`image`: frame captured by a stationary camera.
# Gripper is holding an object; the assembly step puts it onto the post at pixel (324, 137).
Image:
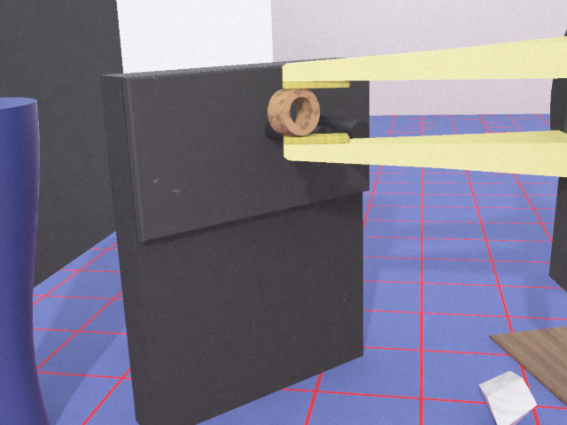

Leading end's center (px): (285, 112)
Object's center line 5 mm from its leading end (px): (294, 111)
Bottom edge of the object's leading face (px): (283, 135)
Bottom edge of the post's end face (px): (322, 148)
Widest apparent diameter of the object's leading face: 47 px
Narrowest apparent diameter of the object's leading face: 37 px
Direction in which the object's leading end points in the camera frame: [-0.59, -0.10, 0.80]
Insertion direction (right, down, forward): [-0.60, -0.20, 0.78]
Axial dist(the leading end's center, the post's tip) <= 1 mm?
Yes
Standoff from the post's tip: 1 mm
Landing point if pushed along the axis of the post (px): (284, 112)
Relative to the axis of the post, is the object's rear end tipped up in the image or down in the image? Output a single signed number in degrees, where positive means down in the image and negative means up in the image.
-6
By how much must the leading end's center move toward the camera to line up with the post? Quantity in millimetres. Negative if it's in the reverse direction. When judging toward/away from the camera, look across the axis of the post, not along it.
-20
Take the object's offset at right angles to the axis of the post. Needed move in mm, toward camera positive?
-20 mm
